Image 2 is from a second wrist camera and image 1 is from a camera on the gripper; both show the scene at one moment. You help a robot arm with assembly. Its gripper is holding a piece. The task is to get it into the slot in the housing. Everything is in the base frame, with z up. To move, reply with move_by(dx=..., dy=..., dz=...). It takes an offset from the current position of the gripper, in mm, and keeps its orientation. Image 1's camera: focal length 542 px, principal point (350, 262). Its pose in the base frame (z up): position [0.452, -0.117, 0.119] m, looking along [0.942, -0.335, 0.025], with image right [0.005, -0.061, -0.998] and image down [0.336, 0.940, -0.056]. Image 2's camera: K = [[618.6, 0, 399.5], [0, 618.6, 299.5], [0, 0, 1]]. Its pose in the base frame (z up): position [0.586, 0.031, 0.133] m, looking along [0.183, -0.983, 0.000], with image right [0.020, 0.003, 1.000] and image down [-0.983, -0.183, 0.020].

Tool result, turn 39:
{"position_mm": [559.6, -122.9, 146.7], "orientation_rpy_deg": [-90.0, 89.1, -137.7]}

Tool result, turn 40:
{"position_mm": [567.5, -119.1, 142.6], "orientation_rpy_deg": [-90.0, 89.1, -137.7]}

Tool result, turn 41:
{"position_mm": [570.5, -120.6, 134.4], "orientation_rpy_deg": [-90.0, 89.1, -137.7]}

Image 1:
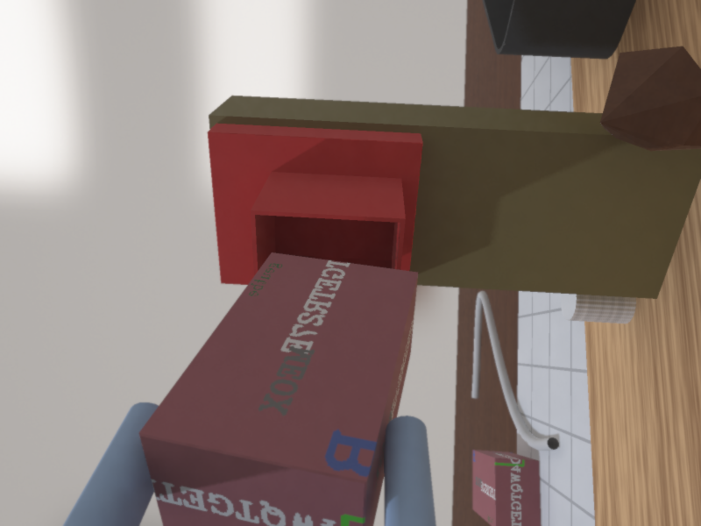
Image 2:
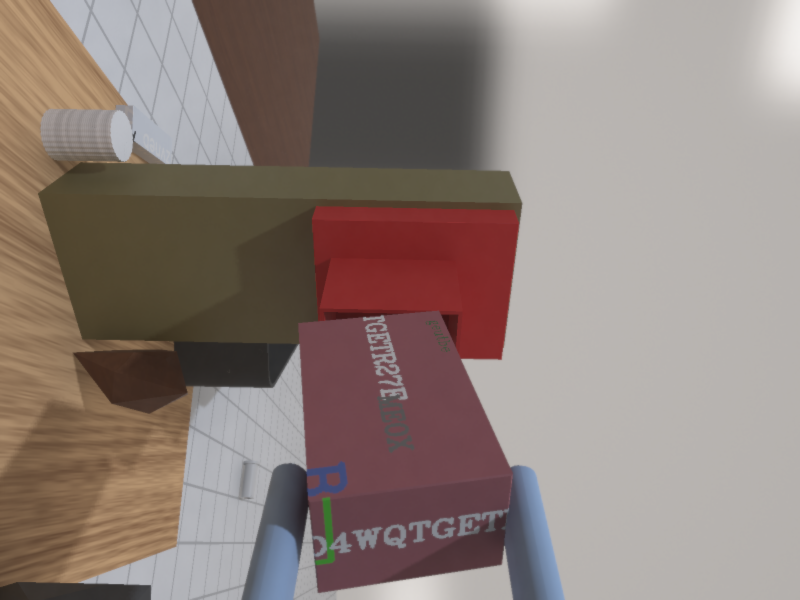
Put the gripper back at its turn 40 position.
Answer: move_by(dx=-3.0, dy=1.5, dz=8.2)
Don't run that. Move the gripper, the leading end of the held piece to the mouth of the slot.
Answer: move_by(dx=3.1, dy=-13.4, dz=5.8)
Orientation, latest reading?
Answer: [-90.0, 89.1, -137.7]
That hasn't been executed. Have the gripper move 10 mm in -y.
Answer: move_by(dx=0.0, dy=-10.0, dz=0.0)
